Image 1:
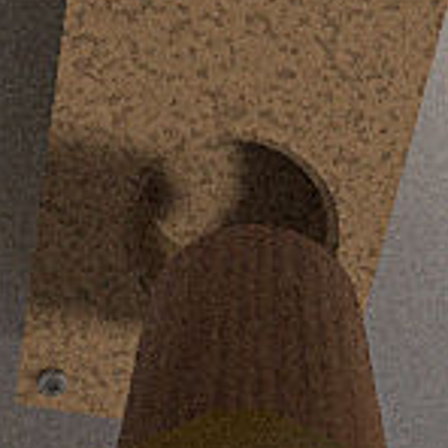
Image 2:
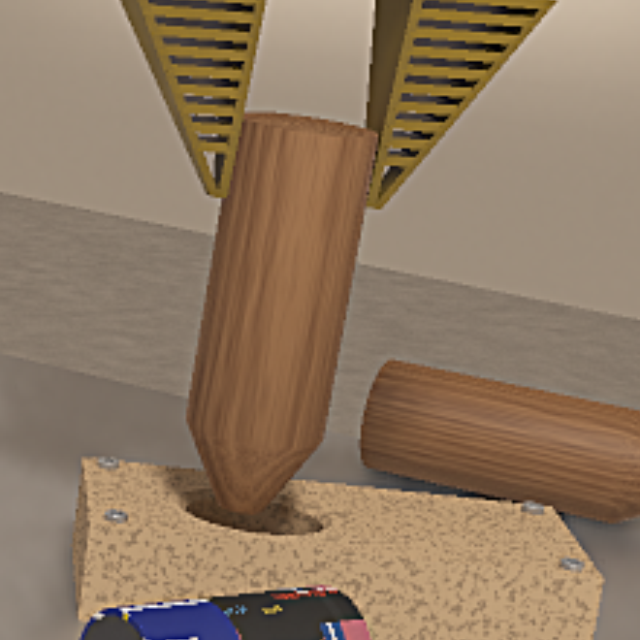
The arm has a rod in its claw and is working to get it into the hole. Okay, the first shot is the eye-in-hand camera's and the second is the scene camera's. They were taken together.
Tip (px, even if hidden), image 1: (254, 267)
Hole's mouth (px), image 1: (230, 234)
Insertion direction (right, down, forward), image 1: [0.01, -0.39, 0.92]
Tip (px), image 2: (240, 507)
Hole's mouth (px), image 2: (255, 510)
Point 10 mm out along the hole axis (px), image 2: (261, 466)
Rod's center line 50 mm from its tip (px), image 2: (280, 277)
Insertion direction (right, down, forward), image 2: [-0.09, 0.96, 0.28]
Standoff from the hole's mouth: 1.8 mm
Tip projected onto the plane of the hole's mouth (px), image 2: (239, 515)
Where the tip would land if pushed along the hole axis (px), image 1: (254, 262)
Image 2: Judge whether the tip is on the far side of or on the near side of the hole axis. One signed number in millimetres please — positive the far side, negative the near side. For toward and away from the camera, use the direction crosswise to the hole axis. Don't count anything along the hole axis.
-4.8
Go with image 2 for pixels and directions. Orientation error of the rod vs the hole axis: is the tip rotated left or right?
Left
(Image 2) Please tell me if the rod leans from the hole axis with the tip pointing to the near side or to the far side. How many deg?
Near side, 1°
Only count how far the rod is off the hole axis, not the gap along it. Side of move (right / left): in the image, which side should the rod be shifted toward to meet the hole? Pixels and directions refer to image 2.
Right
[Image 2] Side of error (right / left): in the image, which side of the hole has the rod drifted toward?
Left
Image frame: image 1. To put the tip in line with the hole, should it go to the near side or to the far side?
Near side
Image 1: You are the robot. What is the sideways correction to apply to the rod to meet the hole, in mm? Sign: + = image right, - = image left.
-3.7 mm
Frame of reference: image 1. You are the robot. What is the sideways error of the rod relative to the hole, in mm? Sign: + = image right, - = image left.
+3.7 mm
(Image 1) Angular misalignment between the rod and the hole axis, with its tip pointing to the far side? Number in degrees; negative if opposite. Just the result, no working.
2
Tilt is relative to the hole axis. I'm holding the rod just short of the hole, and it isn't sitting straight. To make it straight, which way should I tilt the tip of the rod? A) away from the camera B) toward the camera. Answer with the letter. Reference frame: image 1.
B
